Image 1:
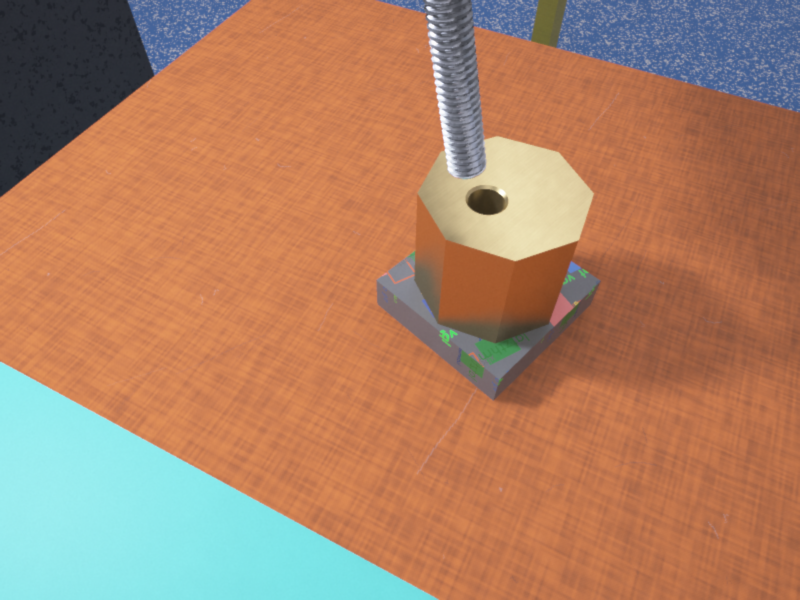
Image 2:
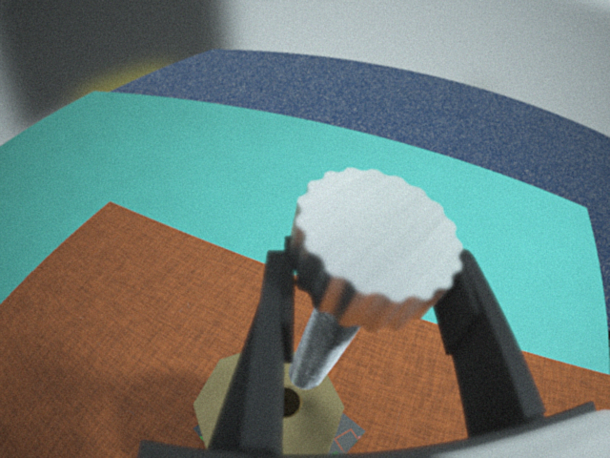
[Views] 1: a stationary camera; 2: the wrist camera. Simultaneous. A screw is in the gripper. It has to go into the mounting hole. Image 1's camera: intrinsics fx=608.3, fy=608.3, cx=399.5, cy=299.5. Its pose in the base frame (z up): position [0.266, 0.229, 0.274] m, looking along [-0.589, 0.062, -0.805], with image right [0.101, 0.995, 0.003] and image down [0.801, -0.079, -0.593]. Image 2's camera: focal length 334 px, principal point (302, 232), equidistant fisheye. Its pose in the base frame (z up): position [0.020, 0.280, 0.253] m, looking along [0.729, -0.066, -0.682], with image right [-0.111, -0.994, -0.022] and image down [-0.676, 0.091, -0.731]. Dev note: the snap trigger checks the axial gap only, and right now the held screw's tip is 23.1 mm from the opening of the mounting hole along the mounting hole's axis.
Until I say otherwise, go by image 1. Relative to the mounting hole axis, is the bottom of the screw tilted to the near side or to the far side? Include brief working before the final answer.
If it were straight, the screw would be seen about 49° from end-on
It's seen about 53° from end-on
Its back end leans 53 - 49 = 4° to the far side, so its bottom points to the near side
=> near side

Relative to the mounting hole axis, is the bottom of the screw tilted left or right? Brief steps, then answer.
Bottom at (467, 168)
50 mm back along its center line: (453, 50)
If it were straight, that would be at (481, 54)
The difference has a component of 28.3 px left
At about 2.93 px/mm, that's 28.3 / 2.93 = 9.7 mm
Its back end leans asin(9.7 / 50) = 11° that way, so its bottom points right
=> right

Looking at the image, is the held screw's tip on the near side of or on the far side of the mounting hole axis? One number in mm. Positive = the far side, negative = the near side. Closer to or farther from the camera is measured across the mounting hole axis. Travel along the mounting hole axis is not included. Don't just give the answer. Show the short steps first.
Image 1: bottom at (467, 168), mounting hole at (486, 199)
Image 2: bottom at (305, 374), mounting hole at (284, 401)
Let g be the gap along the axis, d the offset away from image 1's camera, and s the offset to the right in image 1
s ≈ -10.0 mm
In image 1 it looks 11.3 mm out along the axis: 0.72 g + 0.69 d + 0.02 s = 11.3
In image 2 it looks 10.3 mm out along the axis: 0.32 g - 0.88 d + 0.36 s = 10.3
Solving: g = 23.1 mm, d = -7.4 mm
=> -7.4
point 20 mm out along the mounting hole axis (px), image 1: (492, 164)
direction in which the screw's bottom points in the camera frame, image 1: [0.18, 0.65, 0.74]
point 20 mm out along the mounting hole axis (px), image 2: (281, 388)
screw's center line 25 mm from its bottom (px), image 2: (315, 355)
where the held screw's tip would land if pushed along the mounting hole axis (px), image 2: (305, 390)
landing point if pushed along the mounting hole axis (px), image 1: (462, 208)

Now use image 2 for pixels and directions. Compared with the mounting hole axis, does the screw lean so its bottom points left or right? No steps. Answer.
left

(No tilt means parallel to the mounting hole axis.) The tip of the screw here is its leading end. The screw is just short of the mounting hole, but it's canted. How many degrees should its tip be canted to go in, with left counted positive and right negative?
-10°

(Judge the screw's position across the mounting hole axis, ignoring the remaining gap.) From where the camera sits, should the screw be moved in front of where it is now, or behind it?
in front

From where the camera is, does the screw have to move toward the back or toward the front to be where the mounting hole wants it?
front

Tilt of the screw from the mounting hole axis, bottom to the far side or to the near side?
far side

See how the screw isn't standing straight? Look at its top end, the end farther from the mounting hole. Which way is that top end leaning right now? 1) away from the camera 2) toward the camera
2
